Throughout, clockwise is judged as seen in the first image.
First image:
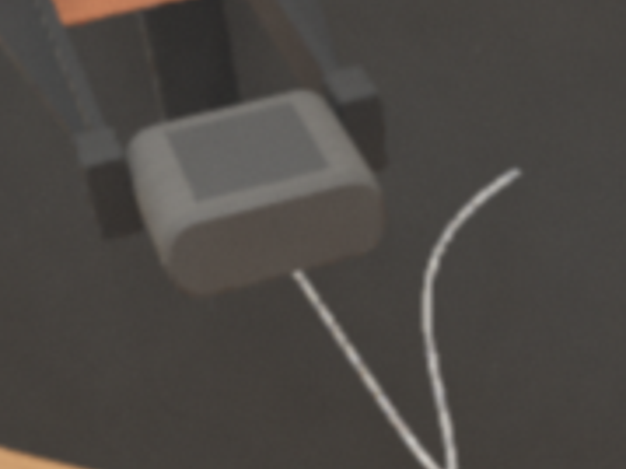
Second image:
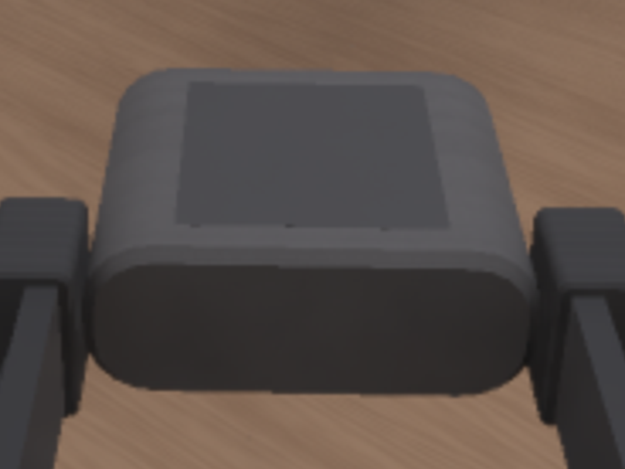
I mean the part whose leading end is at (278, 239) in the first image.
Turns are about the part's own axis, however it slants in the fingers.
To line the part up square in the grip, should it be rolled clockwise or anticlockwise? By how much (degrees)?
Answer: 0°
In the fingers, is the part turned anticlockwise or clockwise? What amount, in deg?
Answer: 0°
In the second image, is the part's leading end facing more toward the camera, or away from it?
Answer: away
